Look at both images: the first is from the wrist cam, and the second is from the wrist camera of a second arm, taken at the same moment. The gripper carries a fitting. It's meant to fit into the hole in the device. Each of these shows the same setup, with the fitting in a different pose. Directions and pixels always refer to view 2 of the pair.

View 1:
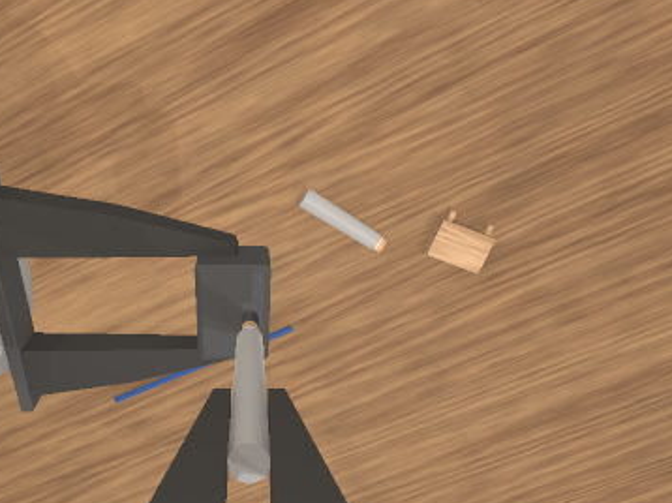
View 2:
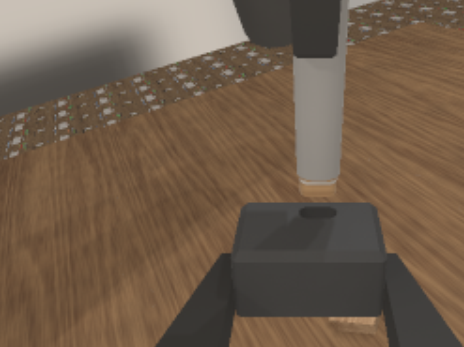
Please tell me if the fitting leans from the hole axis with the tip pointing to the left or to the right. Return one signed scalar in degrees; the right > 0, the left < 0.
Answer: 0.0
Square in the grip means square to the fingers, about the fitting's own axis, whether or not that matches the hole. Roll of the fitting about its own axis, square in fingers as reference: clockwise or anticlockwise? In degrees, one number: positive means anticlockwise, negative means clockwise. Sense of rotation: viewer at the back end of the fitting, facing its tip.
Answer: 0.0
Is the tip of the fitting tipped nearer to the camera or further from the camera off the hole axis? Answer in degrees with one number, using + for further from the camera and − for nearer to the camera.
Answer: 0.0
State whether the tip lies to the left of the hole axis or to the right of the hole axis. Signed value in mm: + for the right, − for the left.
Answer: 0.0
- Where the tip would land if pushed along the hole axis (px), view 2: x=317, y=212

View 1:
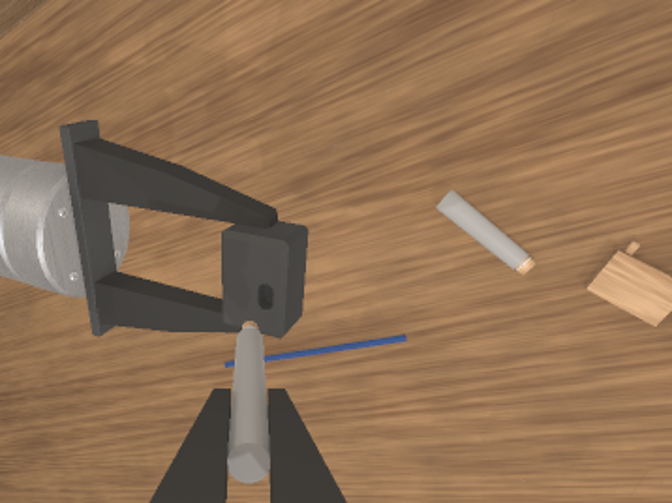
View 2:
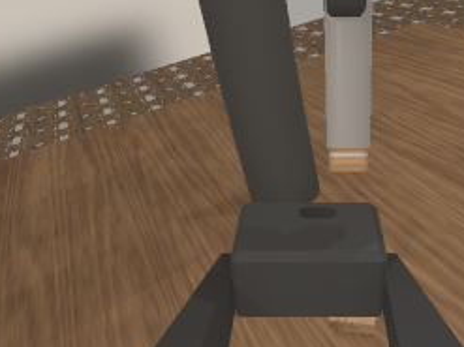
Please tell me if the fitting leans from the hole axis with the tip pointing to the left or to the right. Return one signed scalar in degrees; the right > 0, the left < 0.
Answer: 1.6
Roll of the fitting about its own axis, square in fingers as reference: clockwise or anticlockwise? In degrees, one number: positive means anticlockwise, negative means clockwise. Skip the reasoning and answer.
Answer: 0.0
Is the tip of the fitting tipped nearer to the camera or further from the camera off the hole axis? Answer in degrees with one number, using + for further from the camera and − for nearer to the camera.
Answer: -27.1
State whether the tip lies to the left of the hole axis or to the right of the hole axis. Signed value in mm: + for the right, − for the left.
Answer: 9.3
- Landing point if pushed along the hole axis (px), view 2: x=346, y=211

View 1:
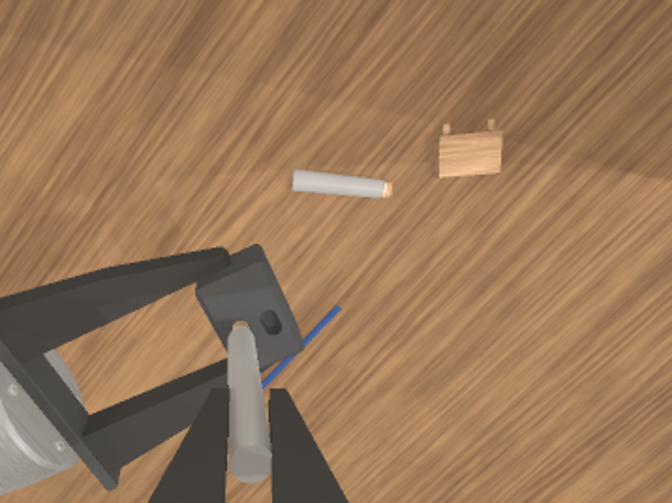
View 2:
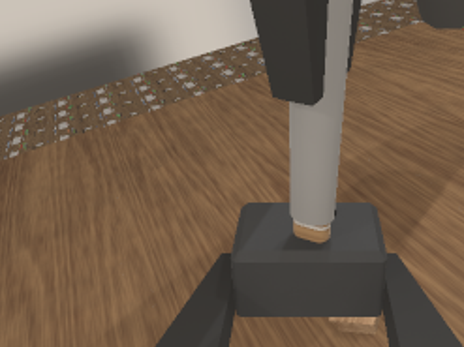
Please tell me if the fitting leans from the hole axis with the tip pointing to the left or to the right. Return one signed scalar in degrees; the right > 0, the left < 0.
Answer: -1.6
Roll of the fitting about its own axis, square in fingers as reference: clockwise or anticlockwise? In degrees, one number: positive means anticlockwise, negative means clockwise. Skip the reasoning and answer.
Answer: -0.1
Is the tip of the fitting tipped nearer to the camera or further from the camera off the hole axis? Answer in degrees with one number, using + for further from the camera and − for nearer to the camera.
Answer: 1.5
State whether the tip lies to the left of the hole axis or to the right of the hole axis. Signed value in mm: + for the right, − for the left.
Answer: -2.0
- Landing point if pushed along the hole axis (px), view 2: x=311, y=235

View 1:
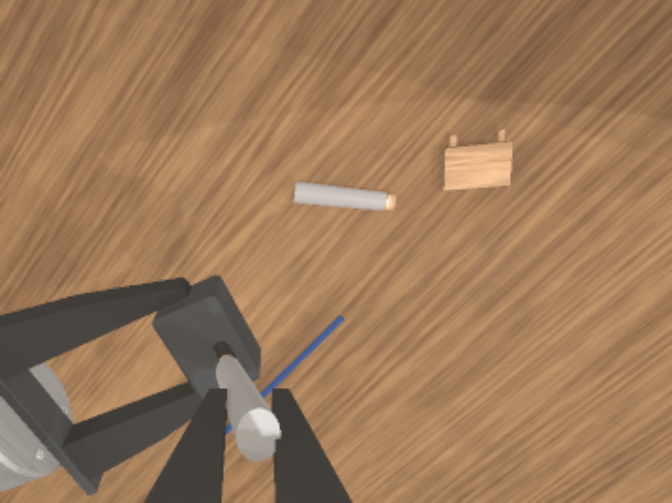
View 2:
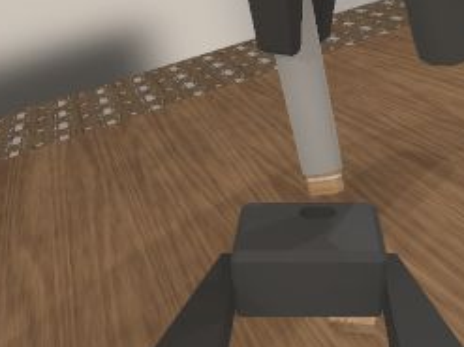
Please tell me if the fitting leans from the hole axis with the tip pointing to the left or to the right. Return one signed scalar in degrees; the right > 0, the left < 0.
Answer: 12.6
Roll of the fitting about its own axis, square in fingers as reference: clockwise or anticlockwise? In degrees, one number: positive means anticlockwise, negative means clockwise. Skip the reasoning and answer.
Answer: 1.3
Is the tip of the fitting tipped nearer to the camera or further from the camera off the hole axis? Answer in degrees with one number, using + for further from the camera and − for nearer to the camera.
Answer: -18.8
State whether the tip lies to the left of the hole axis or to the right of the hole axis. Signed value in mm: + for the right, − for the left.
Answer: 2.9
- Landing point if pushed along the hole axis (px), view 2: x=326, y=211

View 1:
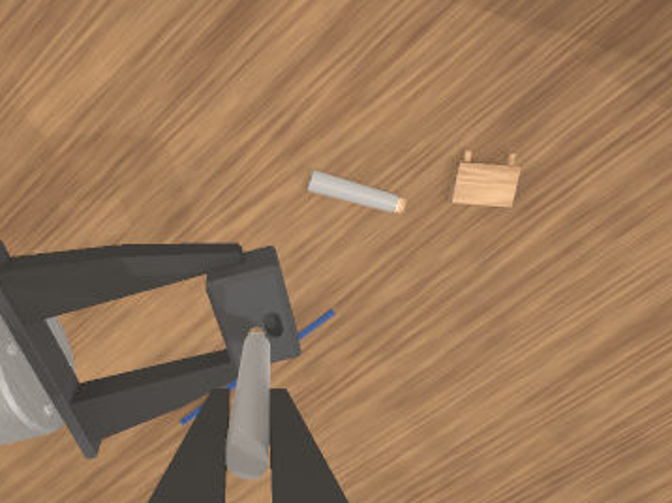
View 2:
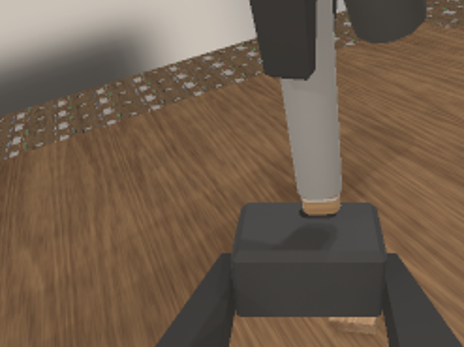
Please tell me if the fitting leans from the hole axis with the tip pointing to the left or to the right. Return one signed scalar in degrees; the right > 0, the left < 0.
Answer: 5.4
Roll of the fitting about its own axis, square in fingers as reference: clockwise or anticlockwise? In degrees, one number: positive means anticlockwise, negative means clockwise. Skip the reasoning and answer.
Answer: 12.6
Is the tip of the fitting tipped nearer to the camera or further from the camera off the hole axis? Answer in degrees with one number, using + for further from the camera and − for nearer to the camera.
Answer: 3.4
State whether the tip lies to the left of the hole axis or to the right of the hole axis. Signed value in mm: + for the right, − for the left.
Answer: 1.2
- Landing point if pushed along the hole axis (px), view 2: x=321, y=224

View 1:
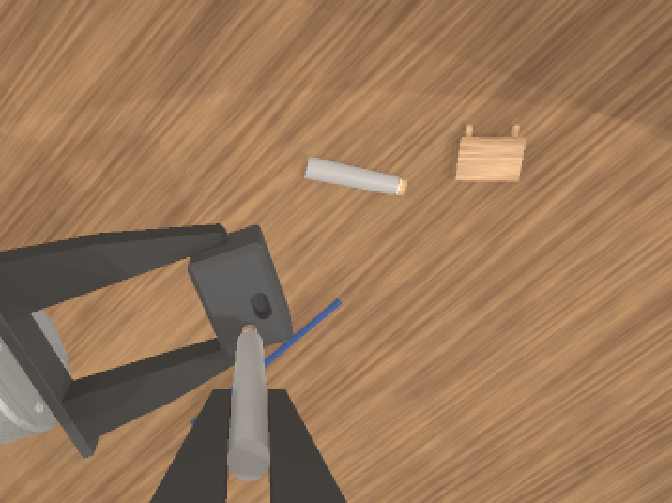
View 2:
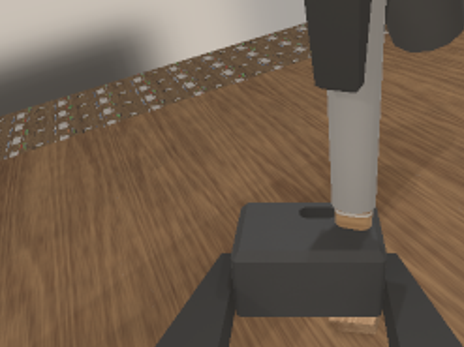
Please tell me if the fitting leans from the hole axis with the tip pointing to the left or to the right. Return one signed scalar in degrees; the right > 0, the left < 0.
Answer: 2.2
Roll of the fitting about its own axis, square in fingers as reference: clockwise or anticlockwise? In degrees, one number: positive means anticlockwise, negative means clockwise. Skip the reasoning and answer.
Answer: 0.0
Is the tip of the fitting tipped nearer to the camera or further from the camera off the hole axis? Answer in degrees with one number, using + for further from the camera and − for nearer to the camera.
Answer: 0.2
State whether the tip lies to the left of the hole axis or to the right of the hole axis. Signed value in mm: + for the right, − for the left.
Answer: 11.2
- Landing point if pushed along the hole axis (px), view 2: x=353, y=227
